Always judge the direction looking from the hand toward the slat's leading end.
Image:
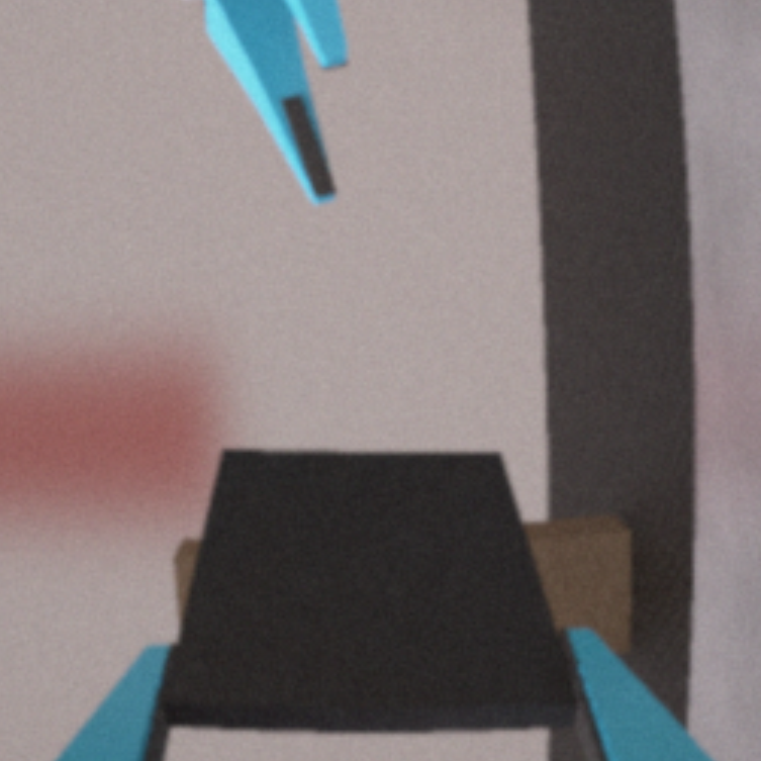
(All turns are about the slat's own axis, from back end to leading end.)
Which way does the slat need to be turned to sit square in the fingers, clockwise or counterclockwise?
counterclockwise
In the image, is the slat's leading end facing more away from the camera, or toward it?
away
